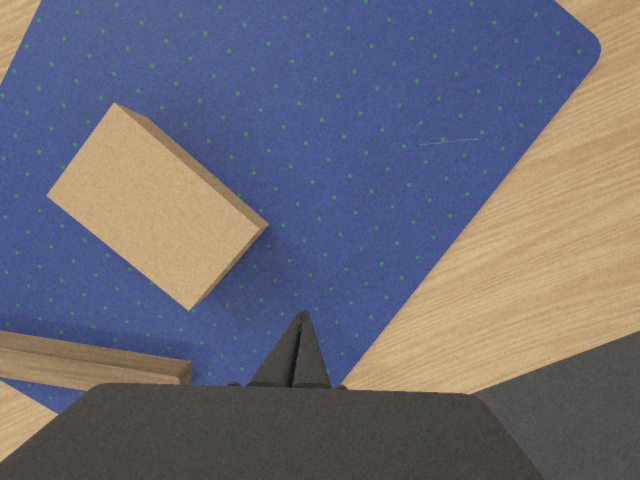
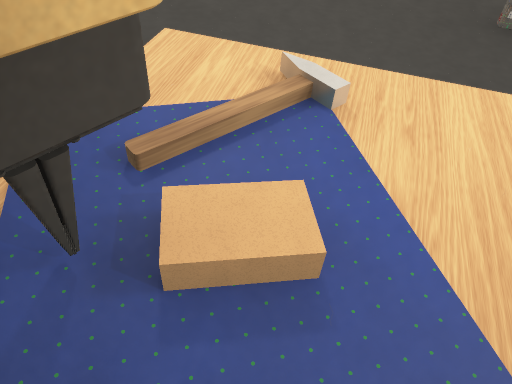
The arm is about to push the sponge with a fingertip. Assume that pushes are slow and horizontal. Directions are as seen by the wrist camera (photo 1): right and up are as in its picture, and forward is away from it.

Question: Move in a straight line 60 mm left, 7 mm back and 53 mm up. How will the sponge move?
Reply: It slides along with almost no turn.
